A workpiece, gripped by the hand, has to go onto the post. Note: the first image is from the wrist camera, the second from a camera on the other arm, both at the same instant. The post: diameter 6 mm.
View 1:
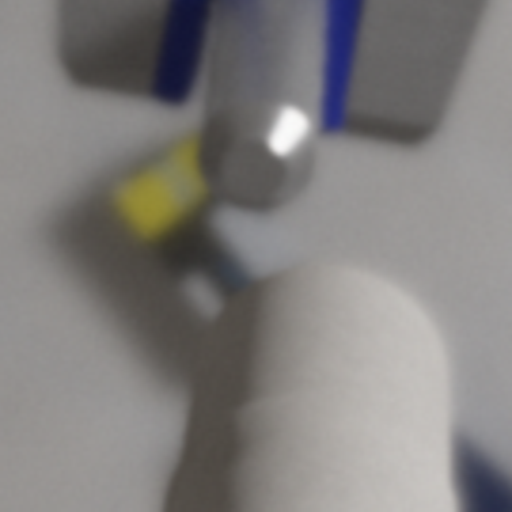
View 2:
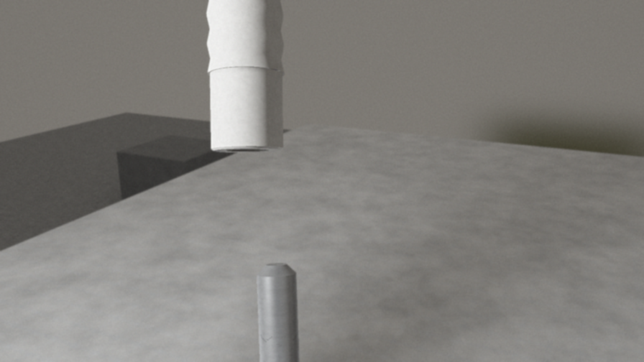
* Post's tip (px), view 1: (254, 170)
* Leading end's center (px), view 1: (322, 376)
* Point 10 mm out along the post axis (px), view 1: (244, 270)
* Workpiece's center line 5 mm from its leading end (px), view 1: (316, 439)
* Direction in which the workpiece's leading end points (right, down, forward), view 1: [0.01, -0.24, 0.97]
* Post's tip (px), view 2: (276, 264)
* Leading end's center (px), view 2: (247, 150)
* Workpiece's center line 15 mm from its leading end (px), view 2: (246, 51)
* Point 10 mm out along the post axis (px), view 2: (273, 198)
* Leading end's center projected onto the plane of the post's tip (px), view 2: (251, 264)
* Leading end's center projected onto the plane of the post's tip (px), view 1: (330, 191)
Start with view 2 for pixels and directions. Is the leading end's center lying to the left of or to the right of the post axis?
Left
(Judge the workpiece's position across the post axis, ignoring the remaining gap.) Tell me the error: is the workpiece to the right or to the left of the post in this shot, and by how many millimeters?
To the left, 4 millimeters
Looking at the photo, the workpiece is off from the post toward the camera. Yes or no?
No
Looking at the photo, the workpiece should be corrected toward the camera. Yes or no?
Yes
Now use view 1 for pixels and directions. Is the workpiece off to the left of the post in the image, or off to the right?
It's off to the right.
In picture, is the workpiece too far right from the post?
Yes
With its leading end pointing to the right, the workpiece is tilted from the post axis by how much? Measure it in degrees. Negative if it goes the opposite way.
1
